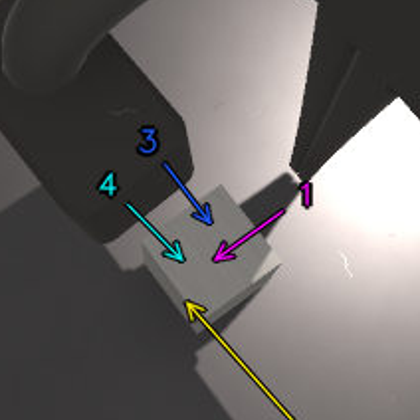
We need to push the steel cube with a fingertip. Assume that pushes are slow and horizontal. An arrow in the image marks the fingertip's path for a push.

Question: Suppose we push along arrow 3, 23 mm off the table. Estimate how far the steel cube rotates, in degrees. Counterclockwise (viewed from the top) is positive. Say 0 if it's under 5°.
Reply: -15
